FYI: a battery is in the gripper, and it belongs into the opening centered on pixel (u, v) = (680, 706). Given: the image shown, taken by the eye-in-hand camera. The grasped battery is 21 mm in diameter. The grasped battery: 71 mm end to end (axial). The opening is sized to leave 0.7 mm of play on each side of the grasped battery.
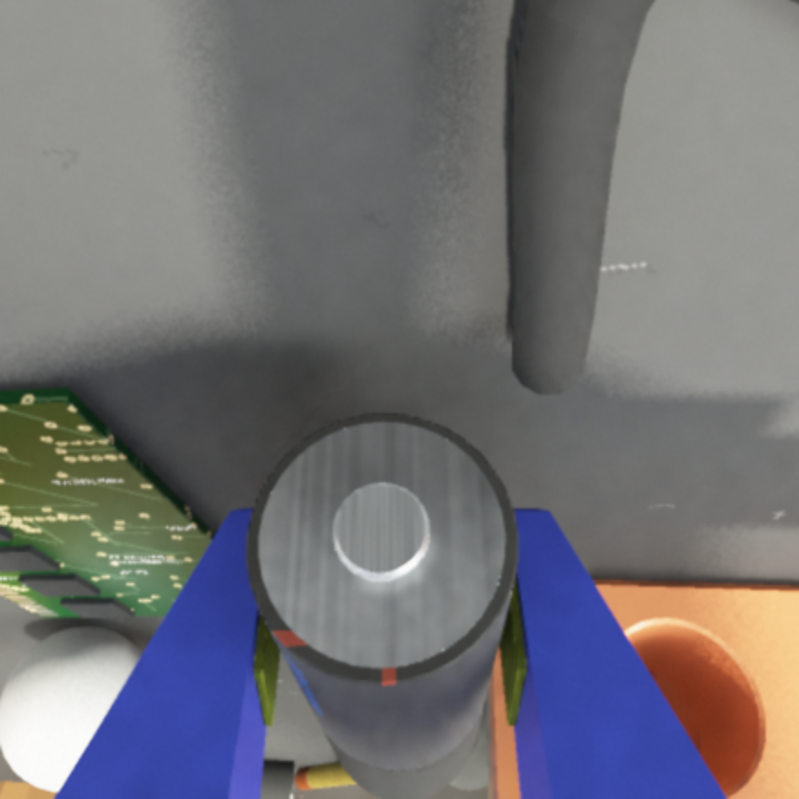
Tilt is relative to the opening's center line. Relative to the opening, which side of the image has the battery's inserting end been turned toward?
Right
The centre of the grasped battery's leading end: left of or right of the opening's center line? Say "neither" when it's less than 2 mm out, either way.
Left
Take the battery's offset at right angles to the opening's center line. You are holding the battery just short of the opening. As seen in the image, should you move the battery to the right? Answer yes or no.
Yes
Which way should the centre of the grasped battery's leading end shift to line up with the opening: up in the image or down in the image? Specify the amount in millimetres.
Up, 1.2 mm
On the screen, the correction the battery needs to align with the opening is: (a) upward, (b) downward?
(a) upward
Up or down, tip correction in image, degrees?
Up 2°
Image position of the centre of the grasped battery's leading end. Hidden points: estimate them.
[402, 713]
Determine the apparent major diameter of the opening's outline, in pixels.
185 px
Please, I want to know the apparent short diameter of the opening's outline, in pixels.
148 px
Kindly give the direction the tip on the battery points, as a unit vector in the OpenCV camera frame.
[0.03, 0.62, 0.78]
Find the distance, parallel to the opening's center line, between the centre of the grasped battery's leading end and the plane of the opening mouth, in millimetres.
1.8 mm
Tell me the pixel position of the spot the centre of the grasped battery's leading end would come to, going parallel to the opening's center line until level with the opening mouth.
[402, 715]
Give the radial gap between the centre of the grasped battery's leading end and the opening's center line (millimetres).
39.8 mm
